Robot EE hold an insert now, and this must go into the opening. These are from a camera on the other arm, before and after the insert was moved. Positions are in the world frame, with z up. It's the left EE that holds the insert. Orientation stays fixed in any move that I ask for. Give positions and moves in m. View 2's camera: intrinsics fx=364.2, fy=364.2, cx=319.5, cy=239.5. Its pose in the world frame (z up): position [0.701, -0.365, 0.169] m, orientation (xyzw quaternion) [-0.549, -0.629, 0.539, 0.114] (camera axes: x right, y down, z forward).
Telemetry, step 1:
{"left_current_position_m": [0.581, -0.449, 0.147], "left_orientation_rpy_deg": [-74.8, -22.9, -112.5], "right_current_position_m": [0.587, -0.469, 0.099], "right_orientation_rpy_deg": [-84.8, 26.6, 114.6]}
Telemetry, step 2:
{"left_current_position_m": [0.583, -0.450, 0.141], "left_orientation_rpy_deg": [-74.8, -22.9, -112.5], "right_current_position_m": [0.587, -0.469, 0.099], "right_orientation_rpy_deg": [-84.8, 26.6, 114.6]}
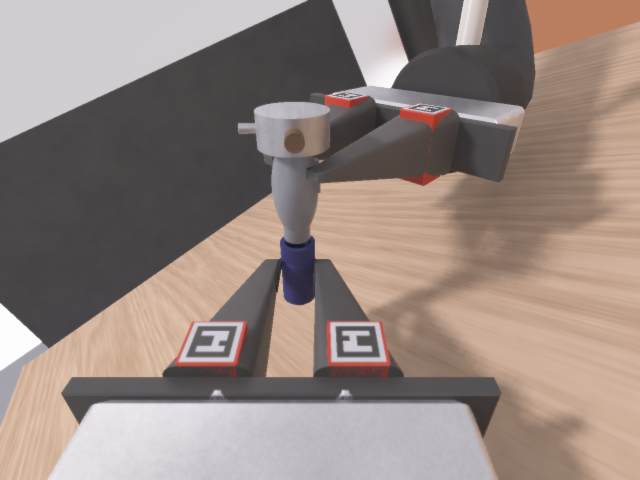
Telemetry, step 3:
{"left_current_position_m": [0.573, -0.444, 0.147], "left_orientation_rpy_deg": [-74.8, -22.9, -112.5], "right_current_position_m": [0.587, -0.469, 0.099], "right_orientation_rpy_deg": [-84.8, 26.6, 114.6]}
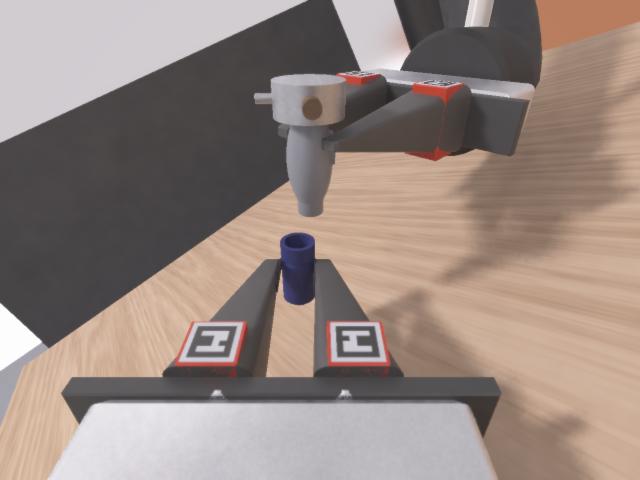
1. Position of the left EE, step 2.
[0.583, -0.450, 0.141]

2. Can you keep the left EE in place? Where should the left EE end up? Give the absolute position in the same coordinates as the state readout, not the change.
[0.573, -0.444, 0.147]
